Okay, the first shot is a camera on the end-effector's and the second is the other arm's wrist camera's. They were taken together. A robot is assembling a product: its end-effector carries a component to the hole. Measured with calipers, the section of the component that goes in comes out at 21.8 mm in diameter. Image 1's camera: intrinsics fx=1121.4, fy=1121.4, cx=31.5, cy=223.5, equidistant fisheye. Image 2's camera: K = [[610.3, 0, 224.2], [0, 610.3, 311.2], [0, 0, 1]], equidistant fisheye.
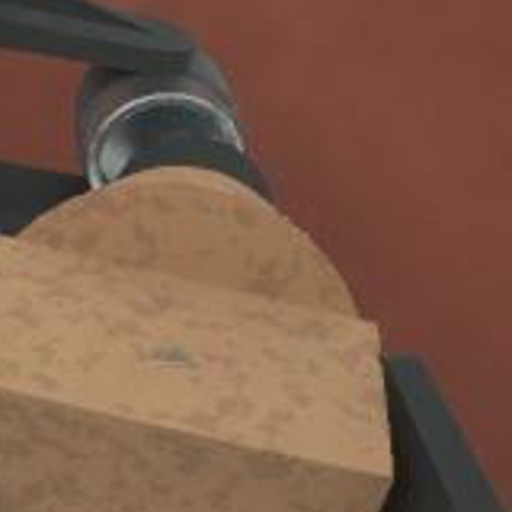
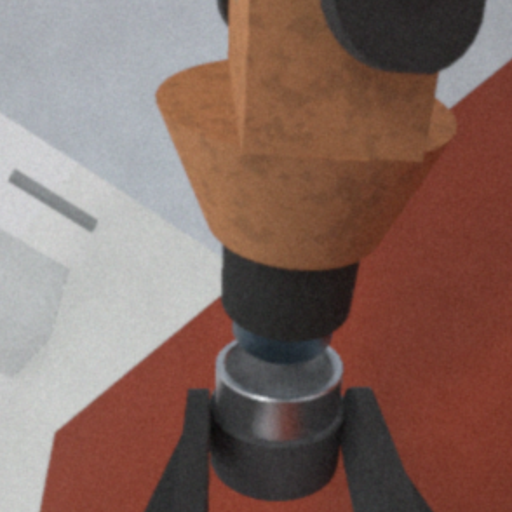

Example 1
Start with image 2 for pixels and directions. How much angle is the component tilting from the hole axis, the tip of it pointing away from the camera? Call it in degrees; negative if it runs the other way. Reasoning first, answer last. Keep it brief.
If it were straight, the component would be seen about 60° from end-on
It's seen about 49° from end-on
Its tail end leans 60 - 49 = 11° closer to the camera, so its tip points farther from the camera
Answer: 11
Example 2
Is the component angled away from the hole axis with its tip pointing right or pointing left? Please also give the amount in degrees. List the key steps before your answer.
Tip at (282, 332)
50 mm back along its center line: (305, 111)
If it were straight, that would be at (291, 97)
The difference has a component of 14.1 px right
At about 5.59 px/mm, that's 14.1 / 5.59 = 2.5 mm
Its tail end leans asin(2.5 / 50) = 3° that way, so its tip points left
Answer: Left, 3 deg
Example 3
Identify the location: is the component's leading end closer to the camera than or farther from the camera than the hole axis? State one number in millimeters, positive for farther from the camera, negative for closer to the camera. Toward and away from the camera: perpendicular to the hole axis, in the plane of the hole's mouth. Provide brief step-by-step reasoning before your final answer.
Image 2: tip at (282, 332), hole at (280, 362)
Image 1: tip at (195, 187), hole at (166, 168)
Let g be the gap along the axis, d the offset away from image 2's camera, and s the offset to the right in image 2
s ≈ 0.0 mm
In image 2 it looks 6.6 mm out along the axis: 0.84 g + 0.54 d = 6.6
In image 1 it looks 4.1 mm across the axis (right is positive): 0.84 d - 0.54 s = 4.1
Solving: g = 4.7 mm, d = 4.9 mm
Answer: 4.9
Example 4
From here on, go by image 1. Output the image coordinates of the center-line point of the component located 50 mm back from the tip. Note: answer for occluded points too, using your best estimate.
(168, 348)
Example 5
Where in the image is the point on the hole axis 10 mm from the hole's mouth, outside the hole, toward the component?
(172, 193)
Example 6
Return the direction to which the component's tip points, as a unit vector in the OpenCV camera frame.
[0.20, -0.45, 0.87]
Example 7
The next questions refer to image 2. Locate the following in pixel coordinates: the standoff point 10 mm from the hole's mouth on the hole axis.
(282, 321)
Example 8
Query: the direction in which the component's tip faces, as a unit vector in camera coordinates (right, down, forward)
[-0.03, 0.77, 0.63]
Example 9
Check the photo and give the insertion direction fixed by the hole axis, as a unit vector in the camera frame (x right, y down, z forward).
[0.00, 0.88, 0.47]
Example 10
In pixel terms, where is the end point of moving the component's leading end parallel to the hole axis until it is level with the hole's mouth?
(281, 350)
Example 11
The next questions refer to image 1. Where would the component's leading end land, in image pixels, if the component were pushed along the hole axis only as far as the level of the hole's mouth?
(192, 175)
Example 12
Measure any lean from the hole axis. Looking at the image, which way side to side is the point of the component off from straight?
Right
